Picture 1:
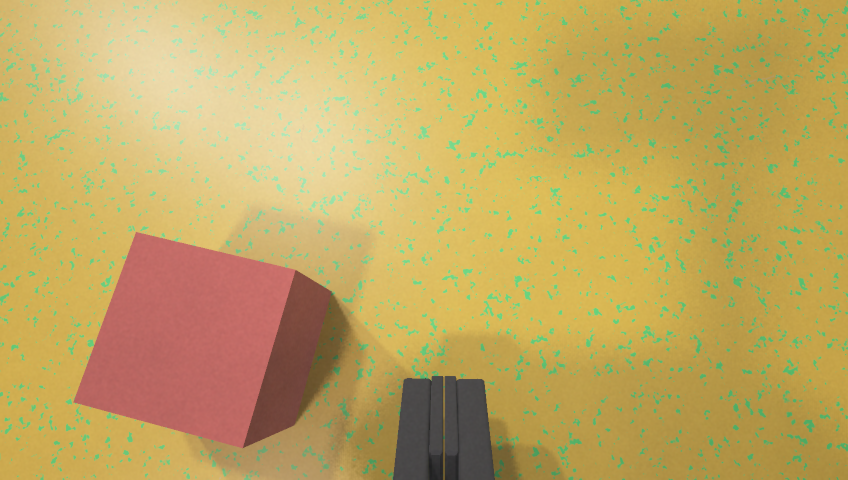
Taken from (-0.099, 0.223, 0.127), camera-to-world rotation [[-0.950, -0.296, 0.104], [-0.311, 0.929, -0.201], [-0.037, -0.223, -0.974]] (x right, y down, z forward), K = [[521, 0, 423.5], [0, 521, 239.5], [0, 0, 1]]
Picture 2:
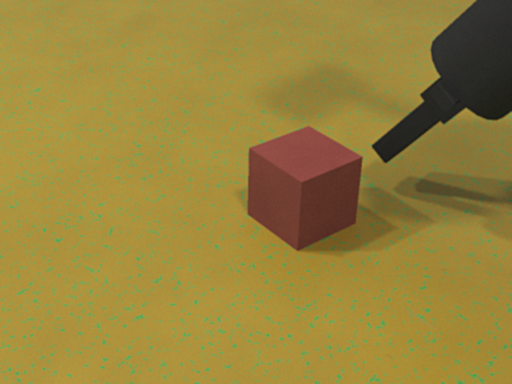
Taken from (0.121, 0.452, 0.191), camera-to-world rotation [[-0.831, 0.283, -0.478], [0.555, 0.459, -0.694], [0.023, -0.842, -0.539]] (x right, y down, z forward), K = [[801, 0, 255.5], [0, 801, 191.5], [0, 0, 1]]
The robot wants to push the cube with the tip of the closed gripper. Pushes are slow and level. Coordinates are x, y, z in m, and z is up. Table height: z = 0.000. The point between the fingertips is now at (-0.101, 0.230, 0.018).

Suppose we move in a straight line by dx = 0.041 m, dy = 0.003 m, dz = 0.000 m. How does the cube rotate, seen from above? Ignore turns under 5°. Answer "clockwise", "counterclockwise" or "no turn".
no turn
